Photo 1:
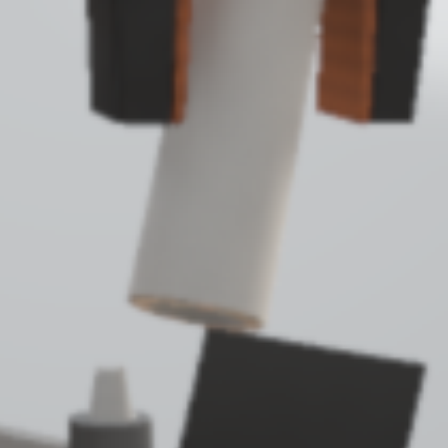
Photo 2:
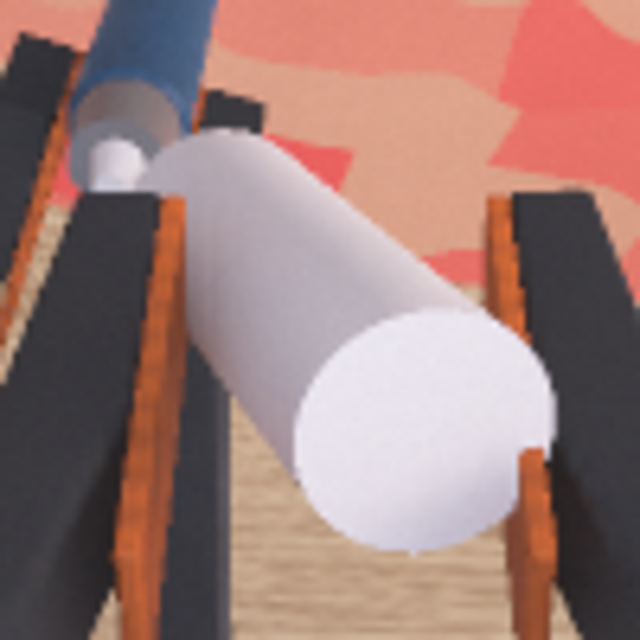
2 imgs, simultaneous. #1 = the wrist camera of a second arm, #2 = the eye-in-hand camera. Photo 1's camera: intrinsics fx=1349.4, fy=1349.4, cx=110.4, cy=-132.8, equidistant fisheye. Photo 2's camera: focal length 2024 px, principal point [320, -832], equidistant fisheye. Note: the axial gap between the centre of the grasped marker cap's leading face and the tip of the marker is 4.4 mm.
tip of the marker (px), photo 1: [110, 366]
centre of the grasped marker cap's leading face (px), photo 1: [195, 315]
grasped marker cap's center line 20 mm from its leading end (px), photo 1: [234, 116]
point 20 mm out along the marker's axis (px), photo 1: [109, 151]
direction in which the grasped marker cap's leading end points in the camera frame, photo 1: [-0.21, 0.87, -0.44]
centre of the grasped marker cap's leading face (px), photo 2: [219, 216]
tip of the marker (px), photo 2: [108, 190]
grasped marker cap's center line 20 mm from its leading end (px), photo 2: [288, 291]
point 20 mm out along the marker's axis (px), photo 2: [72, 315]
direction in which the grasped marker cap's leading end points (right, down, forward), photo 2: [-0.26, 0.26, 0.93]
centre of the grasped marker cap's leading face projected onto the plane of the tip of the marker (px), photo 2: [223, 191]
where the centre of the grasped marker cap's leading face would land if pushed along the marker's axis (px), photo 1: [195, 360]
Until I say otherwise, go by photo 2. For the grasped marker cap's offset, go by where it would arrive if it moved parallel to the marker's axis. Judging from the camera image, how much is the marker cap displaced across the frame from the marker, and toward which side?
8.1 mm toward the right
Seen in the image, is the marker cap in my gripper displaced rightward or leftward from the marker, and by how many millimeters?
Rightward, 8.1 mm
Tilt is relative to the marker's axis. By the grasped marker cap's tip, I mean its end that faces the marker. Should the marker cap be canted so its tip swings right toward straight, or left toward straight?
Right
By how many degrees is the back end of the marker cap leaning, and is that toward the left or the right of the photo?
13°, toward the right.
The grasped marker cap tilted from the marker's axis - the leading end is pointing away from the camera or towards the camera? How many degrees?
15 degrees away
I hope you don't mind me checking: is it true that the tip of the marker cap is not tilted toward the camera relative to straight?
Yes
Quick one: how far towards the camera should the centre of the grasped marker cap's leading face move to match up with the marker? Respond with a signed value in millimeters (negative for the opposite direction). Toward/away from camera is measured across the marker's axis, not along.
-1.9
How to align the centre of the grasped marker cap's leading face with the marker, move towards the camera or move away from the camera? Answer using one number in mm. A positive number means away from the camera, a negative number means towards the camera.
+1.9
